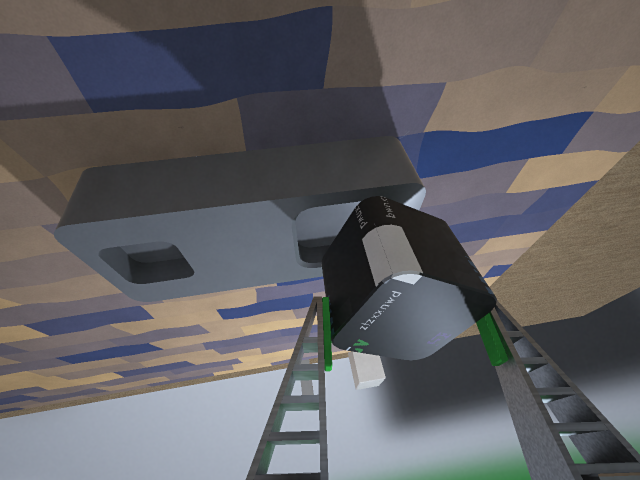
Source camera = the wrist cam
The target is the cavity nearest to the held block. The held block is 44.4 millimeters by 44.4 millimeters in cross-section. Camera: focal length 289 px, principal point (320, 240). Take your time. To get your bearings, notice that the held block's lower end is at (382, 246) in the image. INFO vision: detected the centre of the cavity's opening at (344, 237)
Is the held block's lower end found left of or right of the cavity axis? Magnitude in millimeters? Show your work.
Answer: Leading end at (382, 246), cavity at (344, 237)
Gap along the axis ≈ 14.9 mm
Pushed straight in, it lands at (373, 220)
Its miss has a component of 32.9 px right
Scale that way ≈ 2.12 px/mm
Offset = 32.9 / 2.12 = 15.5 mm
Final answer: right, 15.5 mm

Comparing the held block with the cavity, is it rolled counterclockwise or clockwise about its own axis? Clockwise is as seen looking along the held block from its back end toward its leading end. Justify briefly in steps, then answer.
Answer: Across its leading end, its midline runs from (357, 277) to (413, 209)
Matched to the cavity, that would run from (377, 279) to (389, 205)
So it's rolled about 27° clockwise
Final answer: clockwise

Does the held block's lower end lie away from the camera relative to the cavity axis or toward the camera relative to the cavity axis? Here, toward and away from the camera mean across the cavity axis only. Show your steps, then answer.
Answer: Leading end at (382, 246), cavity at (344, 237)
Gap along the axis ≈ 14.9 mm
Pushed straight in, it lands at (373, 220)
Its miss has a component of 7.9 px toward the camera
Scale that way ≈ 1.22 px/mm
Offset = 7.9 / 1.22 = 6.5 mm
Final answer: toward

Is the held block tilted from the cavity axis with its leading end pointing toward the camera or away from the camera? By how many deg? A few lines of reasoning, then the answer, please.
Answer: If it were straight, the held block would be seen about 59° from end-on
It's seen about 46° from end-on
Its back end leans 59 - 46 = 13° toward the camera, so its leading end points away from the camera
Final answer: away, 13°

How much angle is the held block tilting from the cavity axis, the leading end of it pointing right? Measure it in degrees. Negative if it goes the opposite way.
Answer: +1

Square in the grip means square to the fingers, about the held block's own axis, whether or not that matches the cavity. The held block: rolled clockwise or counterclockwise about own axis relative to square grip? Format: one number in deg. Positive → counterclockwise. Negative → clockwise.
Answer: -26

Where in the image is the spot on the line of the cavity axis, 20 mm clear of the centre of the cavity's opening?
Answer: (353, 273)

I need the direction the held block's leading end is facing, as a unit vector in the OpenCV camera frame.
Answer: [-0.09, -0.66, 0.74]

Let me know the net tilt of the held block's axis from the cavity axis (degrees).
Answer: 13°
